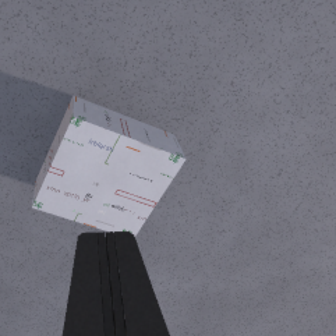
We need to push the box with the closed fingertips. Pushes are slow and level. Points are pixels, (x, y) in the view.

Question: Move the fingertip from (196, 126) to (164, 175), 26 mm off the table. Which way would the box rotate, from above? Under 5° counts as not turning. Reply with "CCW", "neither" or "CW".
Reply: CW
